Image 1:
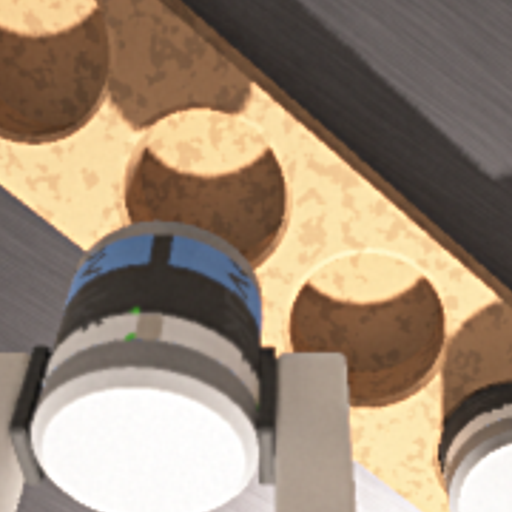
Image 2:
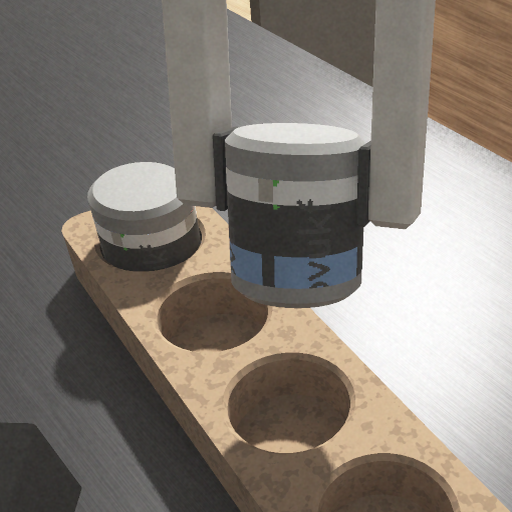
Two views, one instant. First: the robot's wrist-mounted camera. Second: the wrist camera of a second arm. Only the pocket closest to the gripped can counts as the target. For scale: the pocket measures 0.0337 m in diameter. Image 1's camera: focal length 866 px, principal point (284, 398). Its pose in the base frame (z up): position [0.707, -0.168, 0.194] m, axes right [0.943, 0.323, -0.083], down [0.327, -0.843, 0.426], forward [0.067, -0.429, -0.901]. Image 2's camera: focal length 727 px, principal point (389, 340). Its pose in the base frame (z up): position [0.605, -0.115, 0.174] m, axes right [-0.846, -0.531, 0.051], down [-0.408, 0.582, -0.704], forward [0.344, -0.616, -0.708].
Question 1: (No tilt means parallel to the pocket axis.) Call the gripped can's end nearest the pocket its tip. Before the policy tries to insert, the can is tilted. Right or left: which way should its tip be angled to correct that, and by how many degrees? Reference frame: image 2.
Right, 3 degrees
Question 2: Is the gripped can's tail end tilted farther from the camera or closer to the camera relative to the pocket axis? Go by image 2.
farther
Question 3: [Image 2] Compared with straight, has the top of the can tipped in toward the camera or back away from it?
It has tipped 20 degrees back away from the camera.
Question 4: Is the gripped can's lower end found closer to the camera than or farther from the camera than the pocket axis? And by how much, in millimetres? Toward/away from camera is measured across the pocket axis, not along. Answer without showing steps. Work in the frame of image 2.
farther, 8.7 mm
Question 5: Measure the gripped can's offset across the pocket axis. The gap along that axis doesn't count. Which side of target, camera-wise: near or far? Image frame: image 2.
Far.
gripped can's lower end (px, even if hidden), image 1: (169, 294)
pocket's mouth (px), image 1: (203, 196)
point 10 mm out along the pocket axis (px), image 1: (194, 208)
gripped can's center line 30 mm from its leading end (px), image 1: (150, 419)
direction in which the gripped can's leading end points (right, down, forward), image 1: [0.00, -0.71, 0.71]
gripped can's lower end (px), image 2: (297, 286)
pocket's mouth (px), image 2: (289, 400)
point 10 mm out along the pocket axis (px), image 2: (287, 375)
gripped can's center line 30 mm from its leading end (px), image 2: (296, 167)
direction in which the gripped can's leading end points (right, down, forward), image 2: [-0.05, 0.91, 0.42]
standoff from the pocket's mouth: 33.6 mm
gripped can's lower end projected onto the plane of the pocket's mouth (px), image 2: (301, 375)
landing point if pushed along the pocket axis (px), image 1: (202, 242)
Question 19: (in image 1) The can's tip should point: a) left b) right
b
